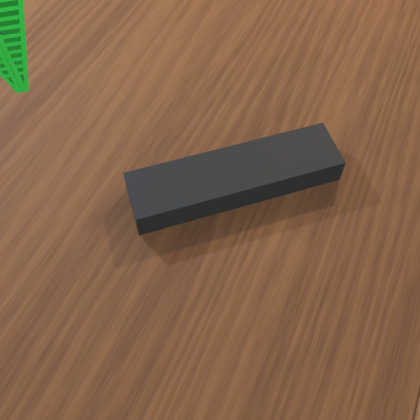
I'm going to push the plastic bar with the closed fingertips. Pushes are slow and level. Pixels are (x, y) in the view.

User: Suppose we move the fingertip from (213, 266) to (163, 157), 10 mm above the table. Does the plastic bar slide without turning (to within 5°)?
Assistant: No.
